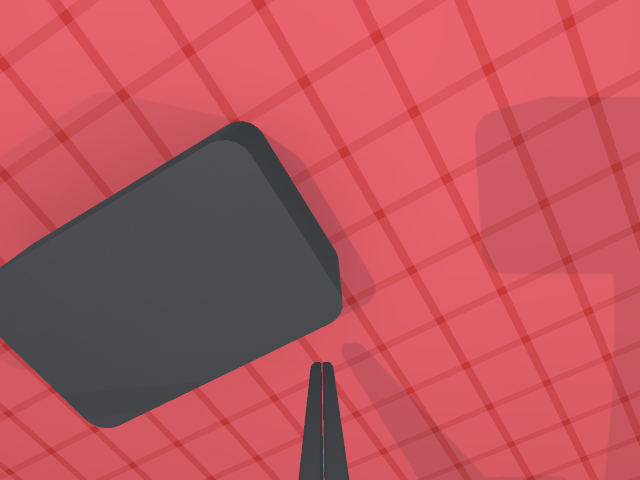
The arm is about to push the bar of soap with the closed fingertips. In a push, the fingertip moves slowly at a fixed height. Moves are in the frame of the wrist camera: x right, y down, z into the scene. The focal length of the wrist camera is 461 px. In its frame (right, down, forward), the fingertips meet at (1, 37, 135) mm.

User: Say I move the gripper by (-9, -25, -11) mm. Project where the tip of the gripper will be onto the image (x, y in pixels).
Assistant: (287, 285)

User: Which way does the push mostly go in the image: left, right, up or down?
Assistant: up

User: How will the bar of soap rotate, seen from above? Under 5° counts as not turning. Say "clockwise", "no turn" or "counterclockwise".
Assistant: counterclockwise

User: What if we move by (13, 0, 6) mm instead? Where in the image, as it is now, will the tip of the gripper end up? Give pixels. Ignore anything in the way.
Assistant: (366, 361)
